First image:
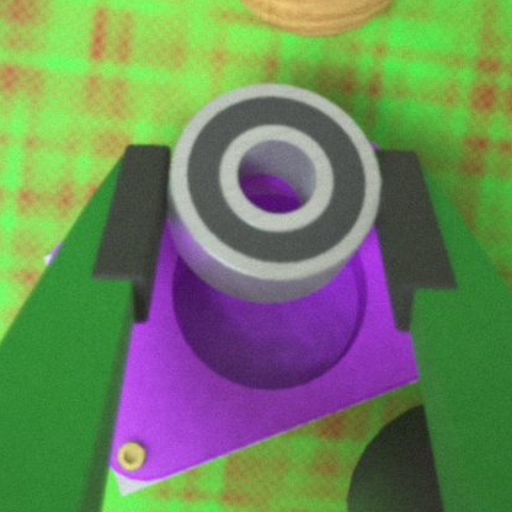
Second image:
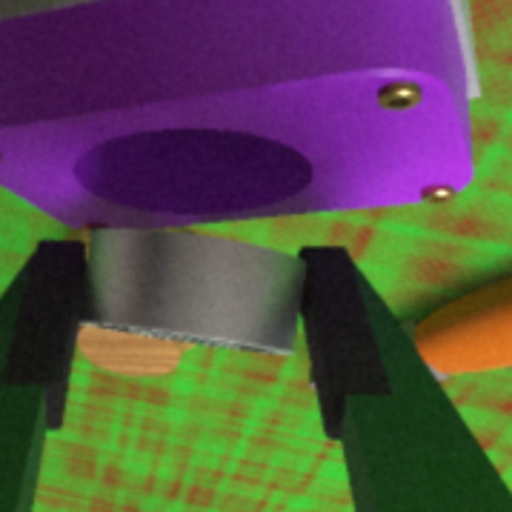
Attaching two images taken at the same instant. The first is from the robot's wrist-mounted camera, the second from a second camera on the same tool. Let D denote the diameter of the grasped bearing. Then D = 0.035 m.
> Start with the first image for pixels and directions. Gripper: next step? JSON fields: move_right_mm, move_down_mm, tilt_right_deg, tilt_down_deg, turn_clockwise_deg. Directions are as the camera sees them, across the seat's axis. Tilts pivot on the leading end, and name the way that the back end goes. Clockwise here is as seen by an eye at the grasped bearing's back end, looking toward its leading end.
{"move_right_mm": 0.9, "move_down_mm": 13.8, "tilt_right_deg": -7, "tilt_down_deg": 9, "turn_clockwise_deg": 0}
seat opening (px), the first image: [269, 289]
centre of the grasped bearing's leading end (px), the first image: [264, 207]
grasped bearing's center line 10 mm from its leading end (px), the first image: [272, 186]
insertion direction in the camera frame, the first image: [0.04, 0.25, 0.97]
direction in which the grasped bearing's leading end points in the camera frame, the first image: [-0.09, 0.39, 0.91]
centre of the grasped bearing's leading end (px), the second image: [197, 250]
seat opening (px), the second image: [192, 176]
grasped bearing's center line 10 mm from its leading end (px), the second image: [188, 311]
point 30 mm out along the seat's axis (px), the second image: [188, 375]
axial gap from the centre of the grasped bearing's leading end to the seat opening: 7.5 mm
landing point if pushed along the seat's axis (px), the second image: [198, 206]
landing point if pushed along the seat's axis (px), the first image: [263, 215]
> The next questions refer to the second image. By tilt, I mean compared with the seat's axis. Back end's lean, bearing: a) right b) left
b
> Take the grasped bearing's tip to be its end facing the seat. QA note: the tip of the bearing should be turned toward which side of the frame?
Left
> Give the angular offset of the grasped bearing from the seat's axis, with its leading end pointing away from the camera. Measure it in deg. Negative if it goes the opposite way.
-9
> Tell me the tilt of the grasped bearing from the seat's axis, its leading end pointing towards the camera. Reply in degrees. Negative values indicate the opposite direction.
9
